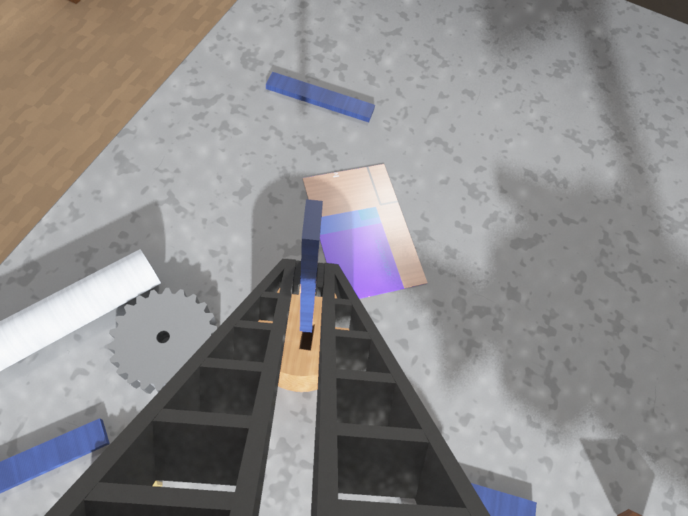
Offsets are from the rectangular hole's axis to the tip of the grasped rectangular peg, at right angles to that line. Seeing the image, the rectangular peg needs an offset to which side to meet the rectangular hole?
The right
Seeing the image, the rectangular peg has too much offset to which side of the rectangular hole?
The left
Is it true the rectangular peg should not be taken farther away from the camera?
No
